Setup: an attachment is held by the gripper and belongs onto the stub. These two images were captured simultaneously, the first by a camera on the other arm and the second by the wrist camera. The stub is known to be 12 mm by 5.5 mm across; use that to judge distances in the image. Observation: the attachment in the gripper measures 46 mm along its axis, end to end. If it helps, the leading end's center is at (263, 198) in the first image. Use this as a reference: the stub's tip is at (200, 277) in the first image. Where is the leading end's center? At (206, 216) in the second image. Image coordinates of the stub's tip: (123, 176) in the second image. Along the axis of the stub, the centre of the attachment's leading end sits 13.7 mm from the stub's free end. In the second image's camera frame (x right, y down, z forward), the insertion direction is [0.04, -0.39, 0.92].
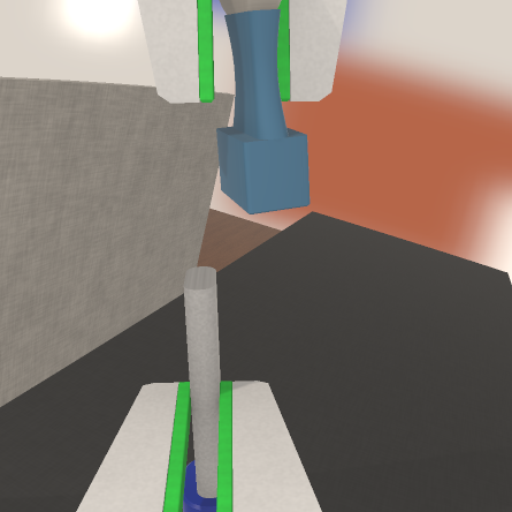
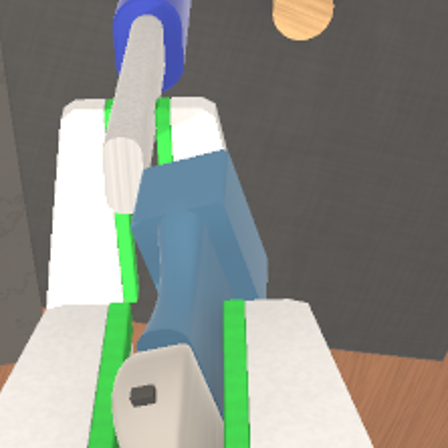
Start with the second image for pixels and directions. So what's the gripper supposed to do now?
Tilt the attachment's rear end 3° closer to the camera, pivoting on its leading end. Turn it 16° clockwise, as seen from its rear end. Move the attachment 11.1 mm left and 3.7 mm farther from the camera. Then push it straight on.
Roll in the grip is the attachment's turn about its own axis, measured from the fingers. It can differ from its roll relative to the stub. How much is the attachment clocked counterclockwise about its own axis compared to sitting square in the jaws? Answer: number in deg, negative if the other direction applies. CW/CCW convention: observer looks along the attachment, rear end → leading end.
16
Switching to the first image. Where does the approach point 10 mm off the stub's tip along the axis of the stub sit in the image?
(197, 223)
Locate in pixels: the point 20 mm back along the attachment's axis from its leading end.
(255, 83)
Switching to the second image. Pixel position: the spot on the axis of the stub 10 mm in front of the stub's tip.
(116, 215)
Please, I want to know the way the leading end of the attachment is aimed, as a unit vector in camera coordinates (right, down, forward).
[0.07, -0.43, 0.90]
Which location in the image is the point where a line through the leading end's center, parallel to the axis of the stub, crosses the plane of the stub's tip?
(208, 163)
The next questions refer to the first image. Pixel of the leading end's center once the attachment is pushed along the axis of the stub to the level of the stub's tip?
(264, 272)
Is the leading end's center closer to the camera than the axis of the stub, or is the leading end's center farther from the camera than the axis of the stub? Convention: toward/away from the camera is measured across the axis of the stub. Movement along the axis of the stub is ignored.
farther
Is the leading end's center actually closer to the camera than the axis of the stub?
no
